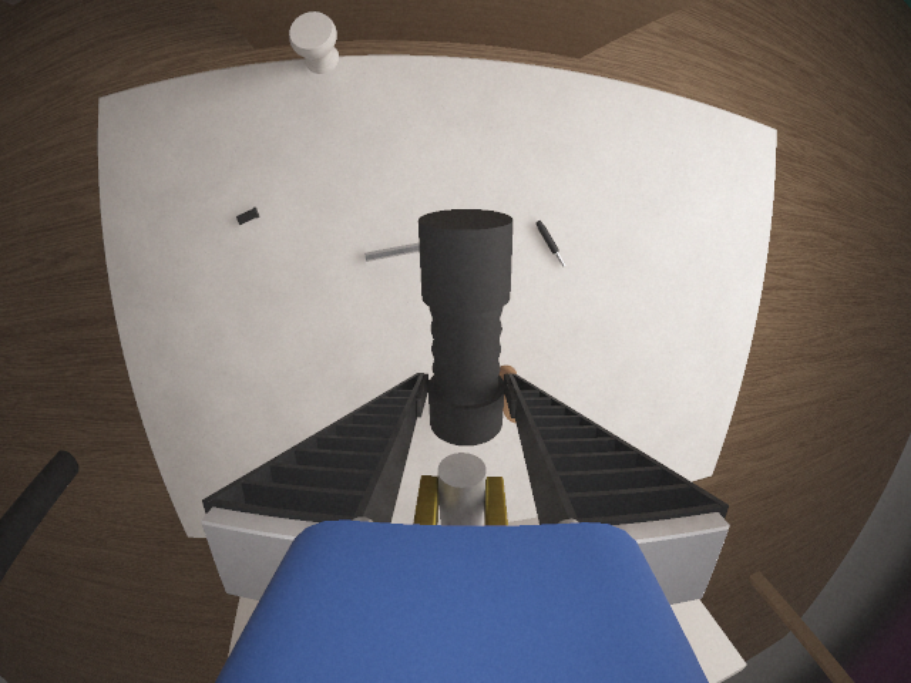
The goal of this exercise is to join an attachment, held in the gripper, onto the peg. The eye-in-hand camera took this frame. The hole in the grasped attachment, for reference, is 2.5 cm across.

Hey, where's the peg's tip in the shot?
(461, 469)

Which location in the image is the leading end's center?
(466, 421)

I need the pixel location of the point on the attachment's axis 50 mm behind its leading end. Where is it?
(466, 327)

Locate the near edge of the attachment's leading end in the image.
(466, 446)

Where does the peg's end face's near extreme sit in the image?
(461, 487)

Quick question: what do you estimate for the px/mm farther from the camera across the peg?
1.5

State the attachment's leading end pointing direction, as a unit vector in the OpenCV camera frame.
[0.01, 0.87, 0.49]

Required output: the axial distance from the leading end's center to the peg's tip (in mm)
26 mm

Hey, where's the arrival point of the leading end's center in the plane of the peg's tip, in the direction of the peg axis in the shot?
(465, 460)

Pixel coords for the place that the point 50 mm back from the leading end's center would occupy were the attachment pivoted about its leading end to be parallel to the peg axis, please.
(467, 327)

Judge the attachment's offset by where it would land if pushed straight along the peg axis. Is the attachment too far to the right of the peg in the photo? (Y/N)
Y

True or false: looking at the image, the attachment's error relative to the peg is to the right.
True

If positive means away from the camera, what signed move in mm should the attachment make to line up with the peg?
-6 mm

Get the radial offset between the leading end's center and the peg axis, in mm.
7 mm

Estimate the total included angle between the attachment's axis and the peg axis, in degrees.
1°
